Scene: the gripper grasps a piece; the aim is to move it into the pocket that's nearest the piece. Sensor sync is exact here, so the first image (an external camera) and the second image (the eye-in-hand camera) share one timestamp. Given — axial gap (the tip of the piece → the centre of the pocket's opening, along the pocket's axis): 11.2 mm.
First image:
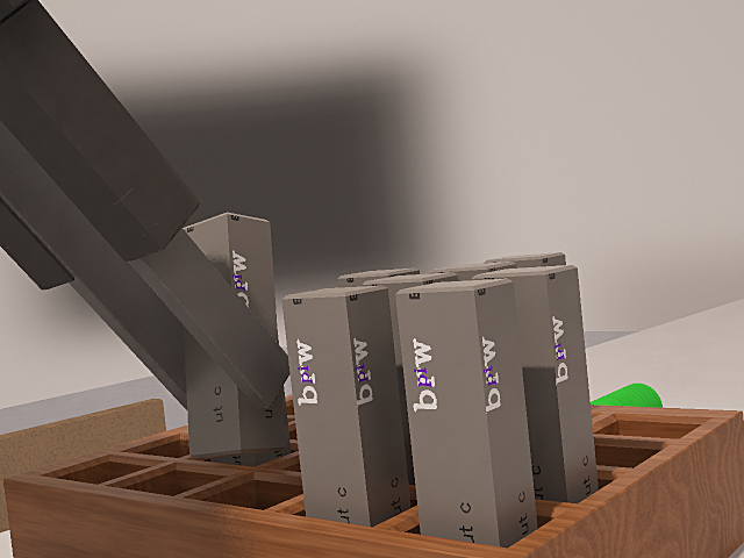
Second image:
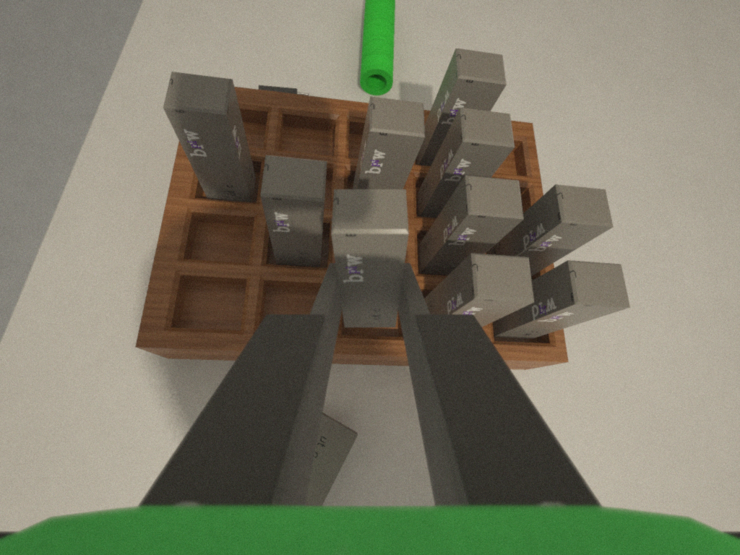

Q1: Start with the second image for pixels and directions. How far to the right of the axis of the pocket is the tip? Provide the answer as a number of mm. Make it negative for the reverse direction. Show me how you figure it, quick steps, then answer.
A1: Tip at [370, 310], pocket at [373, 309]
Gap along the axis ≈ 11.2 mm
Pushed straight in, it lands at [366, 315]
Its miss has a component of 7.1 px to the left
Scale that way ≈ 2.0 px/mm
Offset = 7.1 / 2.0 = 3.6 mm
Final answer: -3.6
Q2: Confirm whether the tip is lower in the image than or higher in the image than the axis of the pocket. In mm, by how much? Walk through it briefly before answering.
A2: Tip at [370, 310], pocket at [373, 309]
Gap along the axis ≈ 11.2 mm
Pushed straight in, it lands at [366, 315]
Its miss has a component of 6.6 px toward the bottom of the picture
Scale that way ≈ 1.98 px/mm
Offset = 6.6 / 1.98 = 3.3 mm
Final answer: lower, 3.3 mm
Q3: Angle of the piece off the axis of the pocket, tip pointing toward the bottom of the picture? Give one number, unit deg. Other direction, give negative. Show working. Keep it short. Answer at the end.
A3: Tip at [370, 310]
50 mm back along its center line: [370, 248]
If it were straight, that would be at [391, 275]
The difference has a component of 27.5 px toward the top of the picture
At about 2.68 px/mm, that's 27.5 / 2.68 = 10.3 mm
Its upper end leans asin(10.3 / 50) = 12° that way, so its tip points toward the bottom of the picture
Final answer: 12
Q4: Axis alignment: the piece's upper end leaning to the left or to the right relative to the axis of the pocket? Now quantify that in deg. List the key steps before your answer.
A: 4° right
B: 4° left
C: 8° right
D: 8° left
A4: Tip at [370, 310]
50 mm back along its center line: [370, 248]
If it were straight, that would be at [391, 275]
The difference has a component of 20.1 px to the left
At about 2.84 px/mm, that's 20.1 / 2.84 = 7.1 mm
Its upper end leans asin(7.1 / 50) = 8° that way, so its tip points to the right
Final answer: D
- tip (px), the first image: [237, 454]
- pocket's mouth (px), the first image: [258, 489]
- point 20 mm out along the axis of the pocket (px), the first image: [250, 423]
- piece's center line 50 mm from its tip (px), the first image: [228, 290]
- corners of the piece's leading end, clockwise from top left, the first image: [194, 458], [241, 452], [281, 450], [234, 455]
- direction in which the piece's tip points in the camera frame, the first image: [0.09, 0.98, -0.20]
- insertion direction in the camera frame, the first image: [0.11, 0.99, 0.06]
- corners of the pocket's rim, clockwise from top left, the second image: [343, 283], [403, 286], [404, 336], [341, 334]
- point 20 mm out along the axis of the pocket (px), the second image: [380, 298]
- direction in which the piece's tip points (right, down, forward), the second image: [0.00, 0.51, 0.86]
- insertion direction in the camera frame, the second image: [-0.15, 0.32, 0.94]
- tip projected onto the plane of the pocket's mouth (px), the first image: [241, 491]
